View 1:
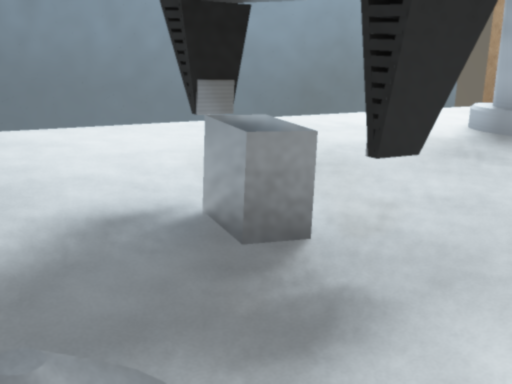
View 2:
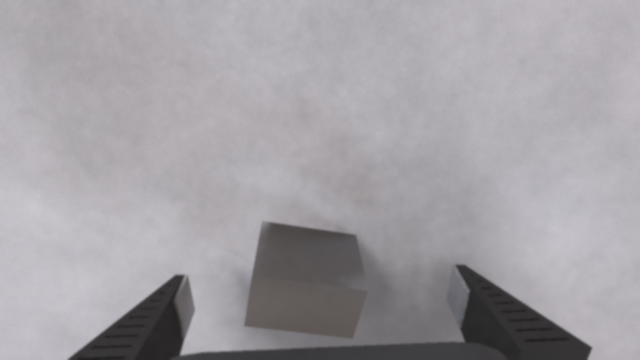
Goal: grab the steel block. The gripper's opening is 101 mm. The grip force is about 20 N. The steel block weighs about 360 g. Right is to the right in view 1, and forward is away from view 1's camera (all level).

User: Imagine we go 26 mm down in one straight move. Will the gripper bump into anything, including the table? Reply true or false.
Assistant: false
